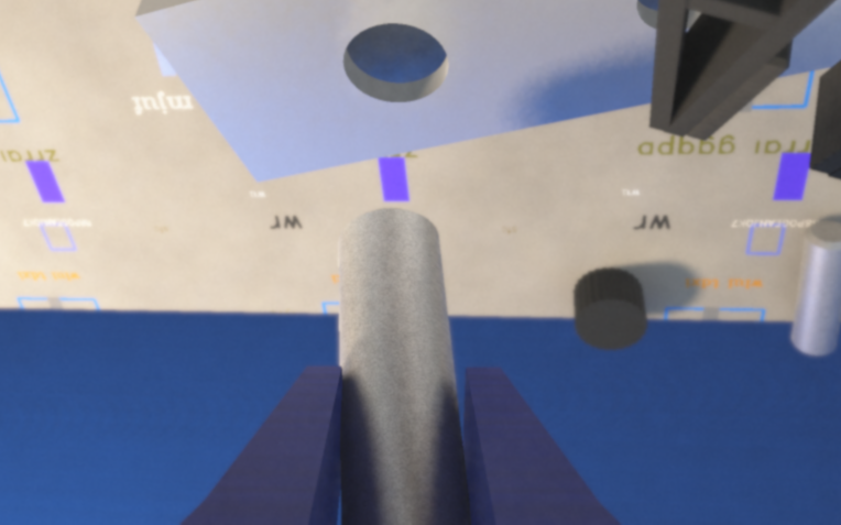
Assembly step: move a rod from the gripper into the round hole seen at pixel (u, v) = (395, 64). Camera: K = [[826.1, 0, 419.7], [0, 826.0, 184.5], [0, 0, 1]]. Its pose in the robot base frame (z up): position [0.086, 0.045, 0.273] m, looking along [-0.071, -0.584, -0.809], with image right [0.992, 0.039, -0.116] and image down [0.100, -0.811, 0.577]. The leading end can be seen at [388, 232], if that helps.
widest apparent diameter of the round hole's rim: 105 px
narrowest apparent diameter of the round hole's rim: 79 px
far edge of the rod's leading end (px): [386, 256]
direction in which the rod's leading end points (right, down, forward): [-0.07, -0.73, 0.68]
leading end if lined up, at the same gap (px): [389, 151]
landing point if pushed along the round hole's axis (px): [394, 149]

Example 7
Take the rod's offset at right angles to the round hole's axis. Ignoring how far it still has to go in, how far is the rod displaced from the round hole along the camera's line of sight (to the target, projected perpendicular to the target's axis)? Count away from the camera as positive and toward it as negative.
+21.2 mm

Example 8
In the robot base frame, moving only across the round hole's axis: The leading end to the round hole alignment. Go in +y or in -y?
+y

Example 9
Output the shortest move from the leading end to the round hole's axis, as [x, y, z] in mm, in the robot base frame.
[0.5, 20.6, 5.3]

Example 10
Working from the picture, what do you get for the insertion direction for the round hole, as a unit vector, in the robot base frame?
[-0.09, 0.25, -0.96]

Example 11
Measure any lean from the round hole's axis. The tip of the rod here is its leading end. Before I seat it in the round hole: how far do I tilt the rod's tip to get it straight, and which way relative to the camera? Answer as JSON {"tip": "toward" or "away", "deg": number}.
{"tip": "toward", "deg": 3}

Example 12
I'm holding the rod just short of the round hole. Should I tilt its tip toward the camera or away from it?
Toward the camera.

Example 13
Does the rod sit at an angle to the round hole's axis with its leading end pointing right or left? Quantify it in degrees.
left, 6°

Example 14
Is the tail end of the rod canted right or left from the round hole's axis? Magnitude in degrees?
right, 6°
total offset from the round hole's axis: 21.3 mm
